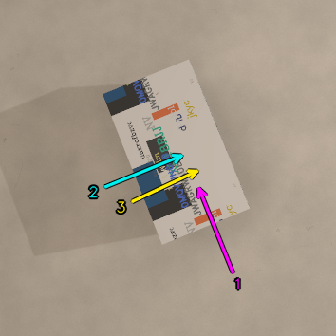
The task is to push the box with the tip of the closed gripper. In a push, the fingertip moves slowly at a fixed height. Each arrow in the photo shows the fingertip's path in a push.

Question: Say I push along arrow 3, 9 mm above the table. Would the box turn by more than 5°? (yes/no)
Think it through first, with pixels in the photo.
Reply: The push goes from (132, 201) to (196, 171).
In the photo, it goes mostly right.
The center of mass is at (181, 153). Projected to the push's height, it's at (185, 154).
The push's line passes below the center of mass.
Pushing right, below the center of mass, turns it counterclockwise.
Answer: yes
